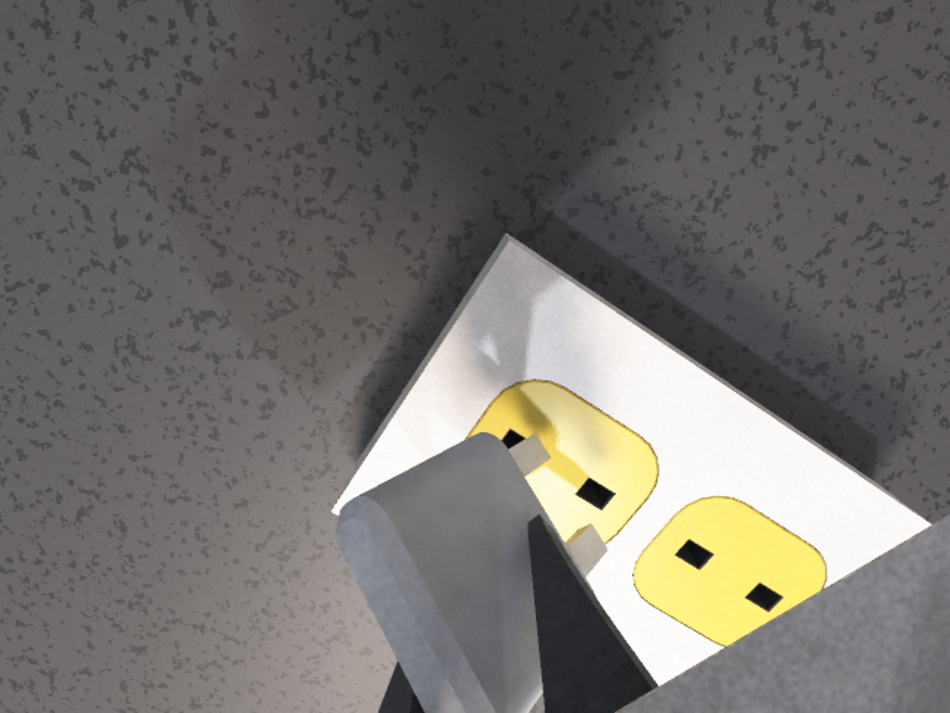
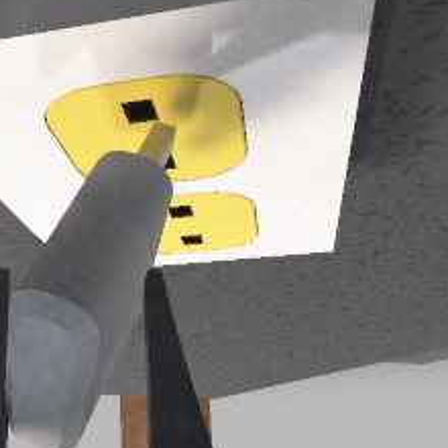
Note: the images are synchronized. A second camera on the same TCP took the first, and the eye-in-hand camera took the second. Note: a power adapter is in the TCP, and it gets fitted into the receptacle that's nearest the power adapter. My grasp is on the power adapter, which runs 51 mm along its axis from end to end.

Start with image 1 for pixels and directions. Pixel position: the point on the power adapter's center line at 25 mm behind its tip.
[502, 547]
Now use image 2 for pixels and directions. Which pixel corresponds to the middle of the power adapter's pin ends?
[153, 181]
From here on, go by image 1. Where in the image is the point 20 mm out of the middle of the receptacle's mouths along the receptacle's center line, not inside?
[569, 520]
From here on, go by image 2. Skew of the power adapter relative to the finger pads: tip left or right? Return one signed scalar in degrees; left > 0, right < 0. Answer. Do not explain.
-24
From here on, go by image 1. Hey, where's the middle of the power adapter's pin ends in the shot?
[565, 492]
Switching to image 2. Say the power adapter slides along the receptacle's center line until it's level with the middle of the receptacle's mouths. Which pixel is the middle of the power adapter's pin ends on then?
[151, 141]
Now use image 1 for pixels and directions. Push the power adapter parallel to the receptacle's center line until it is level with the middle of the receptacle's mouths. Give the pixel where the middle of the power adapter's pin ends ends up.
[560, 473]
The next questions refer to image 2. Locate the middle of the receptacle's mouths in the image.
[151, 138]
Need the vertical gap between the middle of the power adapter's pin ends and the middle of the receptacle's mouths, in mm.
8.4
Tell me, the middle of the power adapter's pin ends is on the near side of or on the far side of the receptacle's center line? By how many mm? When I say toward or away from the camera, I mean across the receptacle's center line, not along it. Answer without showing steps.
1.1 mm to the far side
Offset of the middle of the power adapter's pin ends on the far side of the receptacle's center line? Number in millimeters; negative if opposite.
+1.1
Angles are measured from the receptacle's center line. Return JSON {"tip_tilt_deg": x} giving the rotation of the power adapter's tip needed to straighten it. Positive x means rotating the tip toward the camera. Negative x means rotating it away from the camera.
{"tip_tilt_deg": 28}
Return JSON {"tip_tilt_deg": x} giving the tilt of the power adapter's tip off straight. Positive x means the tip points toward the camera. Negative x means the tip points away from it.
{"tip_tilt_deg": -28}
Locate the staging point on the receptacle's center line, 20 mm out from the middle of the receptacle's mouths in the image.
[154, 237]
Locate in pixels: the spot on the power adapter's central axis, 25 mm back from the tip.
[104, 271]
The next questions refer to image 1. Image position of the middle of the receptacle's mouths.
[556, 470]
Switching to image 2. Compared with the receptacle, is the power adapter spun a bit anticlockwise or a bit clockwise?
clockwise
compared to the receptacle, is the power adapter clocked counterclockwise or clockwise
clockwise
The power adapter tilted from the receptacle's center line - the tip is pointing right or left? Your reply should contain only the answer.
right
